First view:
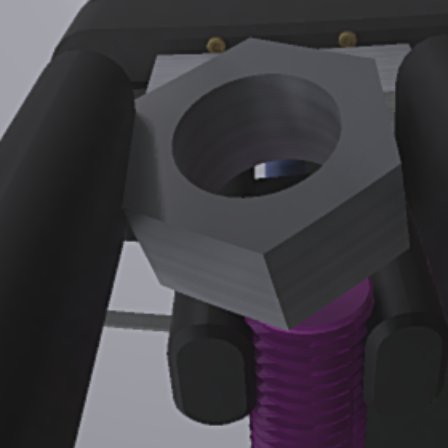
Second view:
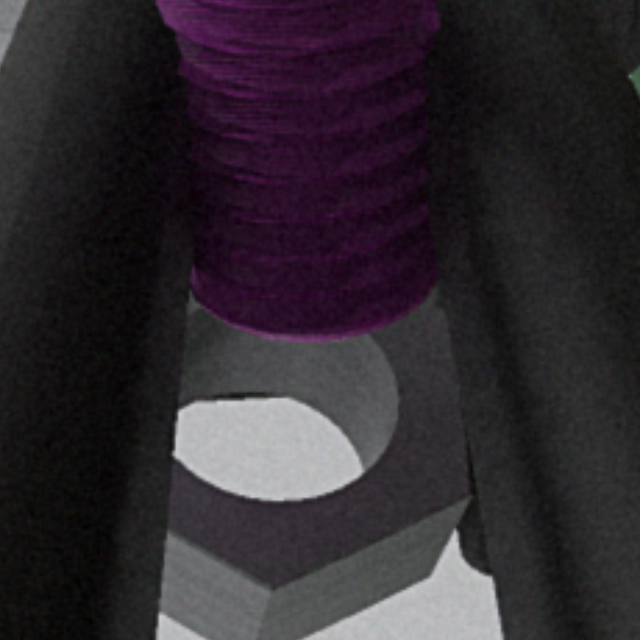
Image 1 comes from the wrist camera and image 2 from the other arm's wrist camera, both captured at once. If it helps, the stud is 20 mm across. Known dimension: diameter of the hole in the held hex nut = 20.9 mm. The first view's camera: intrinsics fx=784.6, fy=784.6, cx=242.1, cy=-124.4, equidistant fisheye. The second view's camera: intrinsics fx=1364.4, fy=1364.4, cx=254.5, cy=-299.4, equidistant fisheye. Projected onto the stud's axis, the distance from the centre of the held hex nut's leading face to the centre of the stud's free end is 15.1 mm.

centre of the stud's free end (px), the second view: [314, 267]
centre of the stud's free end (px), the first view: [307, 285]
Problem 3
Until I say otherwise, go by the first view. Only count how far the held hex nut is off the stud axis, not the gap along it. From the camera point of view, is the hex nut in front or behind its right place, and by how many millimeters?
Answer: In front, 2.8 mm
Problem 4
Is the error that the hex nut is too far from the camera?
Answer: No
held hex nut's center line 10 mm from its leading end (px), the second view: [261, 448]
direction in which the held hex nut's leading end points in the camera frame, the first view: [0.20, 0.87, 0.44]
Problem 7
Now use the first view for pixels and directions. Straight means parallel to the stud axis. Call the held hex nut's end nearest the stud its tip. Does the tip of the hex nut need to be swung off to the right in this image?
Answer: No.
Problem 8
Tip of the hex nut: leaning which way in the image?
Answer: Right
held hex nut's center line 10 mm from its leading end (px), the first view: [266, 168]
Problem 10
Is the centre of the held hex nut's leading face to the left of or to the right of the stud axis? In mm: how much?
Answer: left, 3.7 mm
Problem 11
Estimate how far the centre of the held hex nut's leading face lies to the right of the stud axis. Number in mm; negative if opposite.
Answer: -3.7
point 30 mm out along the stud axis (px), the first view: [304, 109]
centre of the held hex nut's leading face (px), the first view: [279, 216]
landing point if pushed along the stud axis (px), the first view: [282, 298]
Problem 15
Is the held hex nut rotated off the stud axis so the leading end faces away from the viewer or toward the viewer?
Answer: away
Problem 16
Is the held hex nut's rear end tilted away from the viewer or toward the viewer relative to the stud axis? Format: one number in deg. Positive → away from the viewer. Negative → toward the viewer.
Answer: -17
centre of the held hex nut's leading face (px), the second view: [273, 392]
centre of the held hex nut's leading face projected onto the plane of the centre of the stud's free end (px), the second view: [264, 249]
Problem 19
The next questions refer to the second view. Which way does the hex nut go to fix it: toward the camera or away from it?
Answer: Toward the camera, 2.8 mm.
